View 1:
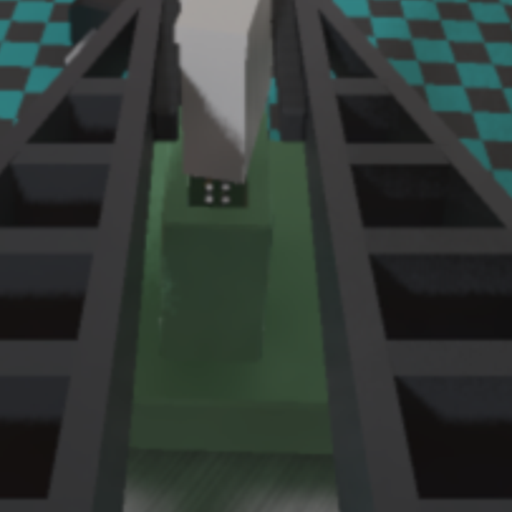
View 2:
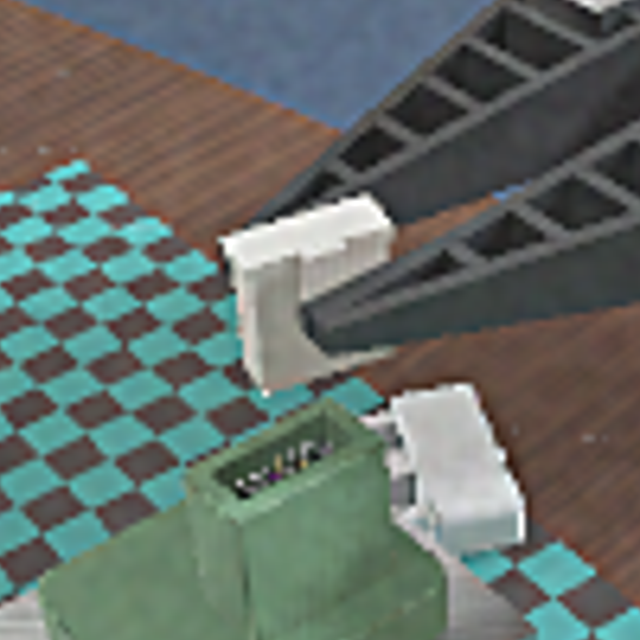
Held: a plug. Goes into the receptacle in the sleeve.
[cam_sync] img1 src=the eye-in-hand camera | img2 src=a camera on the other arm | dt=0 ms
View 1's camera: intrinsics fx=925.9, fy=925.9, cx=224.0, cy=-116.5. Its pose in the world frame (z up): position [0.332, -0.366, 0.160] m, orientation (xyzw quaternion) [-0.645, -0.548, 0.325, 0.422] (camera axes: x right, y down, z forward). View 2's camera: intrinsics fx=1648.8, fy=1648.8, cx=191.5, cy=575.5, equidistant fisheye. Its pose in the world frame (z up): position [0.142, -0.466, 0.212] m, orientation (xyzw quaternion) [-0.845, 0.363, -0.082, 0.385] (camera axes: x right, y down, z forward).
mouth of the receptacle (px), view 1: [218, 154]
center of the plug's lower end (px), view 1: [230, 127]
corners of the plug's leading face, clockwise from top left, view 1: [218, 78], [271, 85], [243, 185], [183, 176]
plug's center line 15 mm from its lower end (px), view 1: [230, 16]
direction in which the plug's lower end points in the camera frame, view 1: [0.00, 0.90, 0.43]
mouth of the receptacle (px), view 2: [283, 455]
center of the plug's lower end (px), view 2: [318, 361]
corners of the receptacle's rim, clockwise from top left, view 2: [209, 472], [324, 412], [357, 439], [240, 501]
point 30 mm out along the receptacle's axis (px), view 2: [255, 255]
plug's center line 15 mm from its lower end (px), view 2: [310, 262]
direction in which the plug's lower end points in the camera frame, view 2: [0.12, 0.69, 0.72]
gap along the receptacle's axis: 10.6 mm
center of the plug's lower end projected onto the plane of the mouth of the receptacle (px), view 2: [326, 427]
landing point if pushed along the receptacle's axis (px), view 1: [226, 198]
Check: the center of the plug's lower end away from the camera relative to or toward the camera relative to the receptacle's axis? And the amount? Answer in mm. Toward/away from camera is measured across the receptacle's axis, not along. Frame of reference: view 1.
toward, 7.3 mm
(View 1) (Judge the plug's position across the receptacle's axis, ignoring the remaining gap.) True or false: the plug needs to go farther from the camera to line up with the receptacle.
True
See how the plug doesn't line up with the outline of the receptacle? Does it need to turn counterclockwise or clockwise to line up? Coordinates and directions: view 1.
counterclockwise
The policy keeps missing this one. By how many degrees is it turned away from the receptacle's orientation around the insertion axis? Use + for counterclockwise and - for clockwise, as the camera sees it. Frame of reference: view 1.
-12.3°
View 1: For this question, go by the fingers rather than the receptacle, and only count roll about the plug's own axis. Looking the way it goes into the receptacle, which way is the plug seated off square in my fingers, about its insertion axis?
Clockwise
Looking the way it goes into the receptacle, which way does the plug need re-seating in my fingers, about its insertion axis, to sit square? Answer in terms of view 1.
Counterclockwise
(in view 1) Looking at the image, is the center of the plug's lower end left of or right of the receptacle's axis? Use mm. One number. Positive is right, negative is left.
1.2
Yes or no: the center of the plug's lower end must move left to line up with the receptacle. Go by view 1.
yes
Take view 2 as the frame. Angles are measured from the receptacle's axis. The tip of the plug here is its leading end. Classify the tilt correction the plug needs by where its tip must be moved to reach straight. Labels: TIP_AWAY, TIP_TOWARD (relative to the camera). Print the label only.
TIP_TOWARD
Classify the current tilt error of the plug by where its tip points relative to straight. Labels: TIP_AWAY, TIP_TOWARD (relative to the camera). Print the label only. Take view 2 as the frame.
TIP_AWAY
